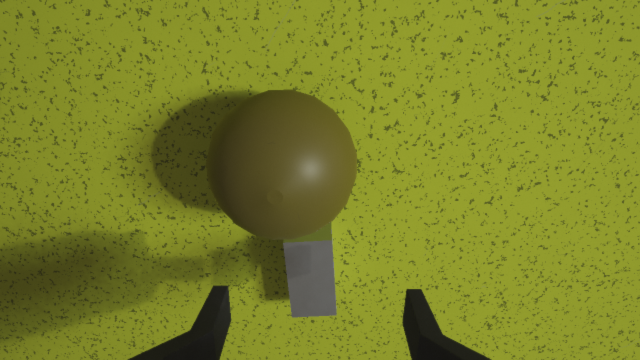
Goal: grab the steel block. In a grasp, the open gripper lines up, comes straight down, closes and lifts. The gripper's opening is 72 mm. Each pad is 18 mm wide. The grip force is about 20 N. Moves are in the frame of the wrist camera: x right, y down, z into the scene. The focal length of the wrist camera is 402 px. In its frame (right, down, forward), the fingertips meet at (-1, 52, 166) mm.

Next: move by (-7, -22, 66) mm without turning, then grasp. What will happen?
It's held firmly, and lifts cleanly.

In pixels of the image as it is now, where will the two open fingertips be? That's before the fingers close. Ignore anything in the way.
(242, 229) and (367, 232)
